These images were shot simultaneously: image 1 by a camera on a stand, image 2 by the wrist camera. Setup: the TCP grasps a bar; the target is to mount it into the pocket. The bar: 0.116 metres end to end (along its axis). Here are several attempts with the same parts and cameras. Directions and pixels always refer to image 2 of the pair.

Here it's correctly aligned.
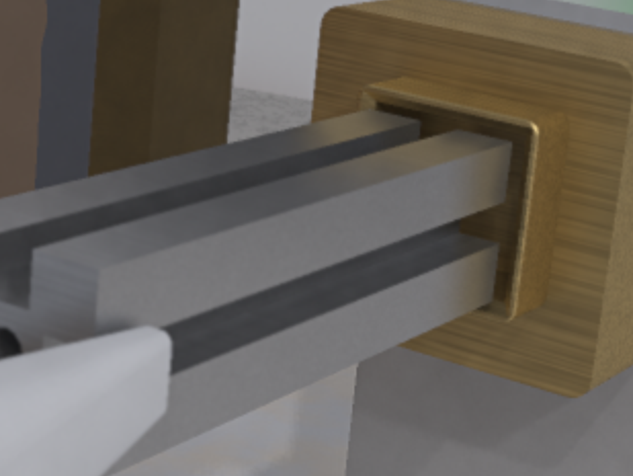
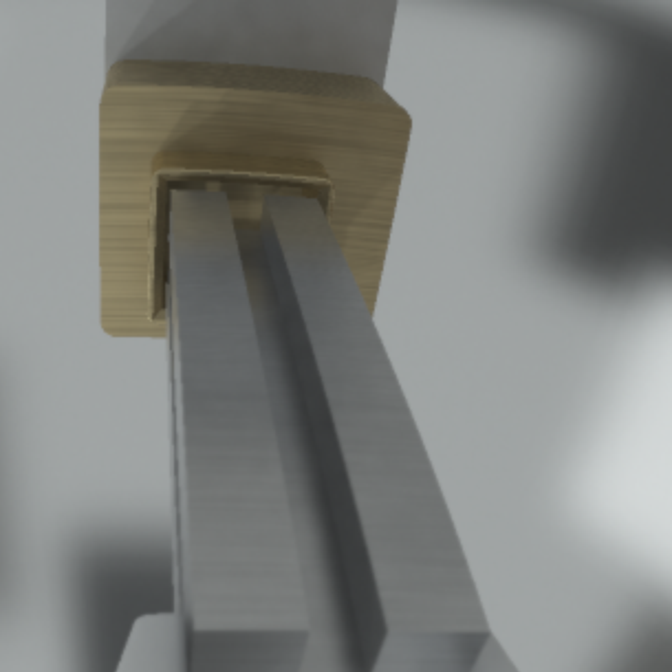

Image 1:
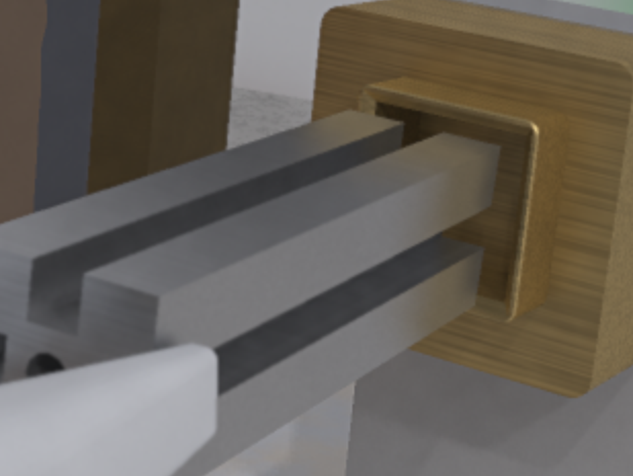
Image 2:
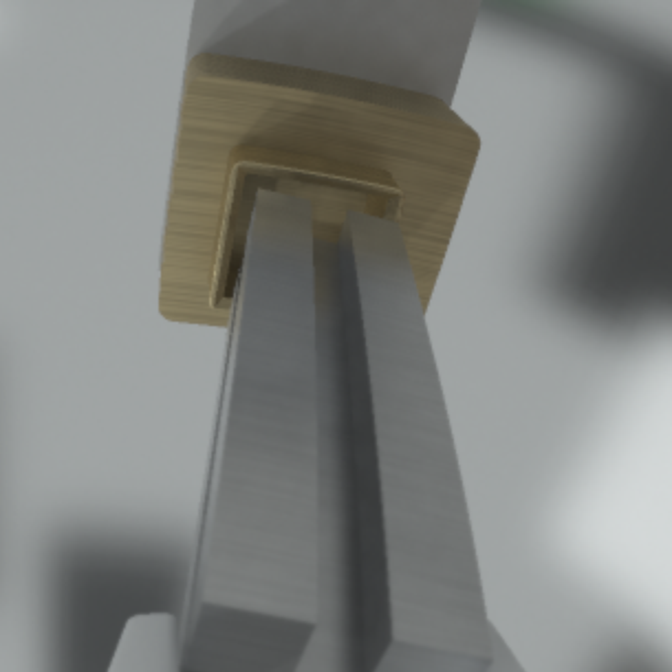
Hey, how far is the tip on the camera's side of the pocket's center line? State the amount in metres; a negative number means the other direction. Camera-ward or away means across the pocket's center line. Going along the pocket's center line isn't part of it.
-0.0006
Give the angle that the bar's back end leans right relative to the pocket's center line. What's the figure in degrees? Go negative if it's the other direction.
-6
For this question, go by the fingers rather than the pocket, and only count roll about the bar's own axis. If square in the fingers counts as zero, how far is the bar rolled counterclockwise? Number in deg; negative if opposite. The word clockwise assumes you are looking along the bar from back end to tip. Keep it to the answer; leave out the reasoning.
-6
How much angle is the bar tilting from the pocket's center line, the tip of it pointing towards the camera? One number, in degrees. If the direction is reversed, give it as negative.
-2
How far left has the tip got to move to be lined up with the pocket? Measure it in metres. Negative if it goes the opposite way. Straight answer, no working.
0.0006
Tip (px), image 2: (311, 265)
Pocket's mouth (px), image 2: (304, 251)
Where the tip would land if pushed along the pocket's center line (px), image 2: (308, 252)
